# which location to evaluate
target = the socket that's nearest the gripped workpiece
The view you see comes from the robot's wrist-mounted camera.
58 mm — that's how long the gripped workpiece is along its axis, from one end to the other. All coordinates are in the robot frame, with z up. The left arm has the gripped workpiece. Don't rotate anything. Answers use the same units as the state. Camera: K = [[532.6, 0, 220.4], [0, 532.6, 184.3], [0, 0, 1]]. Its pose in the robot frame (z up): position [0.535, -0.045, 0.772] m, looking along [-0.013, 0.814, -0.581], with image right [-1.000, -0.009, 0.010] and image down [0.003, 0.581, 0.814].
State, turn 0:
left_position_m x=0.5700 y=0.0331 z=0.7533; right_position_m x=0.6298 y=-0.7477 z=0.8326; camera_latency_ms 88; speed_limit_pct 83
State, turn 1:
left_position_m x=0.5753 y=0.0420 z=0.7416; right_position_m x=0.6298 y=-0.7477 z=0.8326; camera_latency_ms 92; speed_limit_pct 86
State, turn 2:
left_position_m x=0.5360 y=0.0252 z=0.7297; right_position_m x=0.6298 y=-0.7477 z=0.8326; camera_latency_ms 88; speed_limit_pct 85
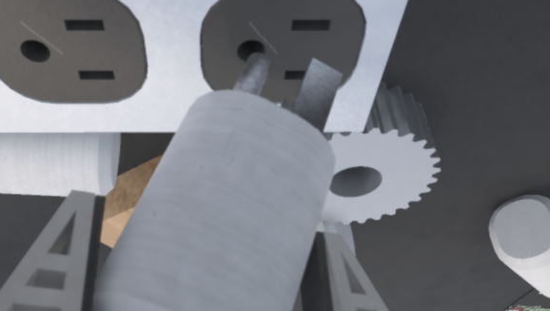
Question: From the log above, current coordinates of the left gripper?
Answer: x=0.5360 y=0.0252 z=0.7297
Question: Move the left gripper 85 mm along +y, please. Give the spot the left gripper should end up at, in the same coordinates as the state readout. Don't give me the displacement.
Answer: x=0.5360 y=0.1102 z=0.7297
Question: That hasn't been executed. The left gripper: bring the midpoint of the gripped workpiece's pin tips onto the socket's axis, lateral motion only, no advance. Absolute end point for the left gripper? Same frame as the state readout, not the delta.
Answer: x=0.5368 y=0.0252 z=0.7297
